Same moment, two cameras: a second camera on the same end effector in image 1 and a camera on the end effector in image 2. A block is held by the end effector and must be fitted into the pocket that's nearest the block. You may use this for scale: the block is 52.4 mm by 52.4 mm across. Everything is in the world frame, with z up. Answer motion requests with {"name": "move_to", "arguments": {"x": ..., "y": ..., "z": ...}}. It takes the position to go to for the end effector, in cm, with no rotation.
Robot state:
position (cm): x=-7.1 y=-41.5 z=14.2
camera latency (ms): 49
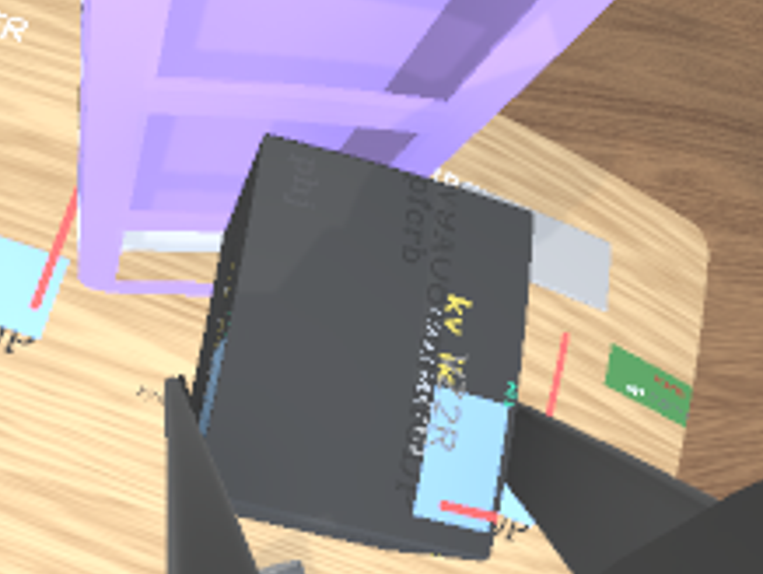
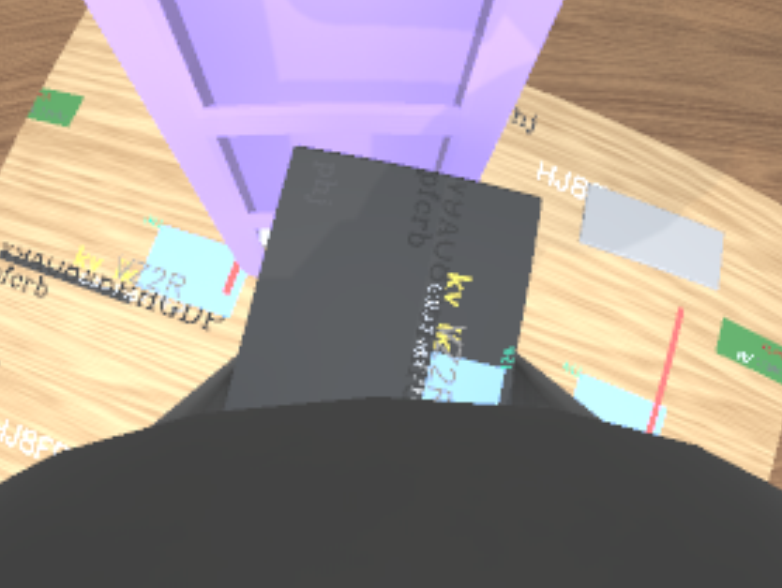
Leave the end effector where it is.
{"name": "move_to", "arguments": {"x": -7.1, "y": -41.5, "z": 14.2}}
